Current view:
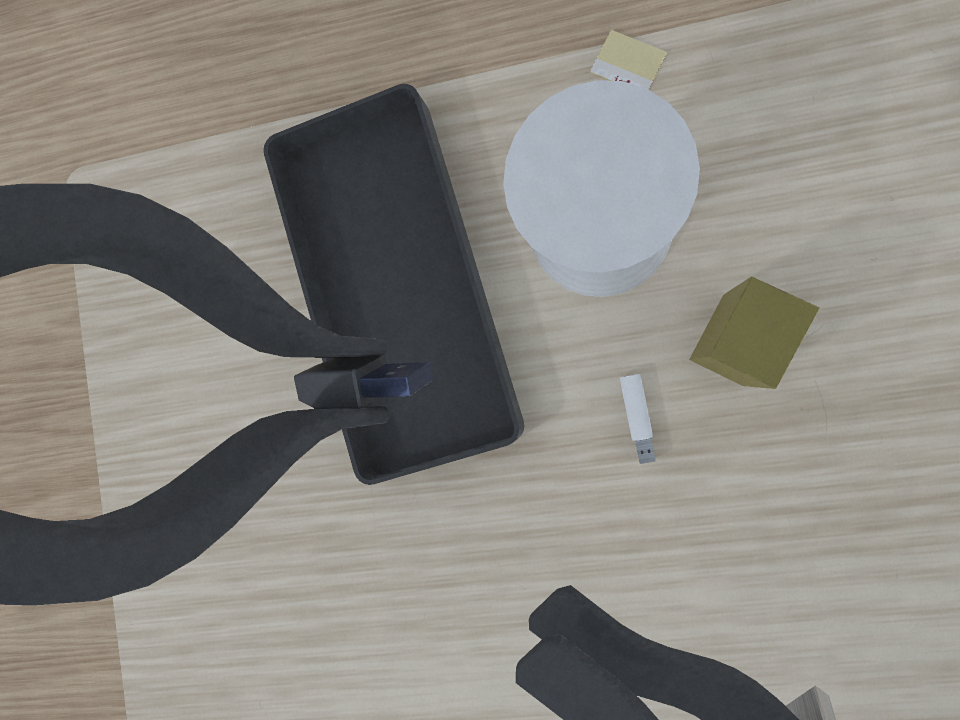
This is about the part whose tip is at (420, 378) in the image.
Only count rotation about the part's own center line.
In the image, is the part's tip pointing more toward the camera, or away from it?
toward
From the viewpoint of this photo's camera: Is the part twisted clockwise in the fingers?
no
